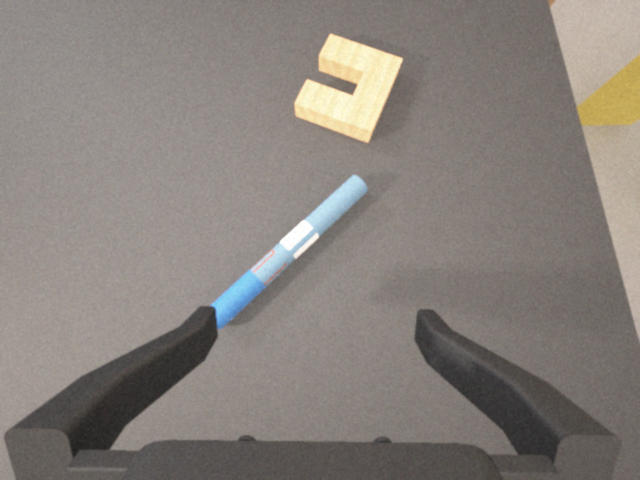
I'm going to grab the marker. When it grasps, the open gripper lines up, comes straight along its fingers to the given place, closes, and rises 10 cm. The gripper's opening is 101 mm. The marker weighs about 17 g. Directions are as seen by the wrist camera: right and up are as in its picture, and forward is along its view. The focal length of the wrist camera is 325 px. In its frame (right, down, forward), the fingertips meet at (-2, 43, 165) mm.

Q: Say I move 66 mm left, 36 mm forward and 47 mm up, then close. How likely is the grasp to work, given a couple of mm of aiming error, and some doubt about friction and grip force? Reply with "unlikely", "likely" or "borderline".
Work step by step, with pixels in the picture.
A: Open fingertips: (128, 232) and (291, 235)
Their height above the table: 35 mm
Way in: clear.
Between the pads: nothing. They close 17 mm short of it.
Answer: unlikely

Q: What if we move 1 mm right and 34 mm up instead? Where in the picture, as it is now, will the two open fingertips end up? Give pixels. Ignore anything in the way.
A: (218, 256) and (417, 259)

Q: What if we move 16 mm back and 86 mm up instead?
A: (205, 144) and (425, 148)
